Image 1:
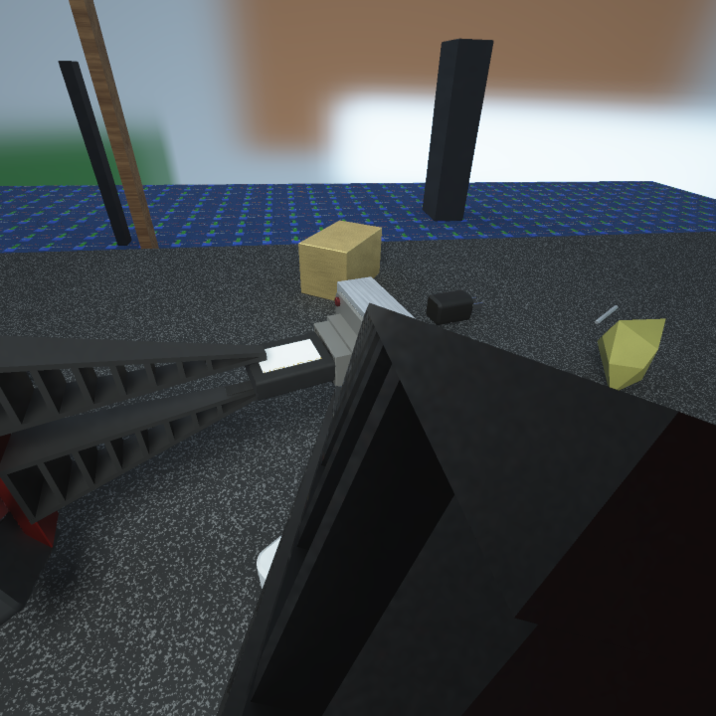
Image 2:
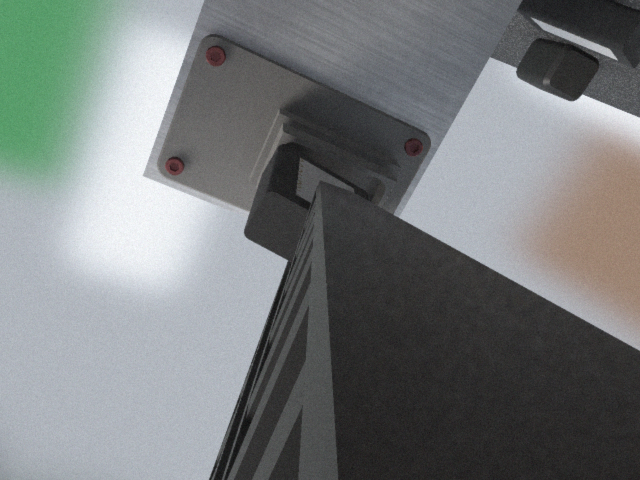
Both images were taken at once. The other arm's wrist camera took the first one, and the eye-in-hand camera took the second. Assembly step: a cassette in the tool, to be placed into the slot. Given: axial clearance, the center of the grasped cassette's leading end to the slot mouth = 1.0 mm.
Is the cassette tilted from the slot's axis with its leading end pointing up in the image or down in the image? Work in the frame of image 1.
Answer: up

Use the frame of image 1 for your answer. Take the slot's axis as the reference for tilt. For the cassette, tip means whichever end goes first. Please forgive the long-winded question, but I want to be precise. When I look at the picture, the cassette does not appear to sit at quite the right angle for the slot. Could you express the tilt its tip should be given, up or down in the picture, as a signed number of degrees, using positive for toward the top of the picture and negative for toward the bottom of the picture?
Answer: -2°

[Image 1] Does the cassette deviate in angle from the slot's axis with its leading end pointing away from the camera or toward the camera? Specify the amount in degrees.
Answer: away, 3 degrees

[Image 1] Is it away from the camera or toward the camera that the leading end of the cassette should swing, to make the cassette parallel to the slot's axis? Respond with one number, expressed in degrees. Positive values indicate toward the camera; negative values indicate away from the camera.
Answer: 3

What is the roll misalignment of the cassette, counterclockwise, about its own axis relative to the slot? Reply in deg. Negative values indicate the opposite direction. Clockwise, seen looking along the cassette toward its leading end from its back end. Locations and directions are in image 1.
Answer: -6

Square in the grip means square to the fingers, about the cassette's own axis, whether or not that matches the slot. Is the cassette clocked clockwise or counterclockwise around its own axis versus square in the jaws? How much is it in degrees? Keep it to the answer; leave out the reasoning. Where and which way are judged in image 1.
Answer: clockwise, 10 degrees

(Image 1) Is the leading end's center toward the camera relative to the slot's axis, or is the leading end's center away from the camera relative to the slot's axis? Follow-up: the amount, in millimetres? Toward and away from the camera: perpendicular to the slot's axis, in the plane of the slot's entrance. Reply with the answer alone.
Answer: toward, 3.3 mm
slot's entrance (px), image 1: [324, 354]
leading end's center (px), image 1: [324, 355]
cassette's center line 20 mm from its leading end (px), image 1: [288, 364]
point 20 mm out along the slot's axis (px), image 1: [288, 361]
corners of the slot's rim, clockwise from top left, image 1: [314, 327], [334, 358], [334, 382], [315, 350]
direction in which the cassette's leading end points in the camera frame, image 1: [0.90, -0.23, 0.37]
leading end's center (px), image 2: [315, 186]
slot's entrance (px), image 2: [327, 185]
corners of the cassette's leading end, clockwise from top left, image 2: [280, 141], [371, 193], [347, 228], [259, 178]
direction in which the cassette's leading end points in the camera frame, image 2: [0.01, -0.39, 0.92]
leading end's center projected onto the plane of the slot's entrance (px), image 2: [315, 185]
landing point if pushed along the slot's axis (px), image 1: [326, 355]
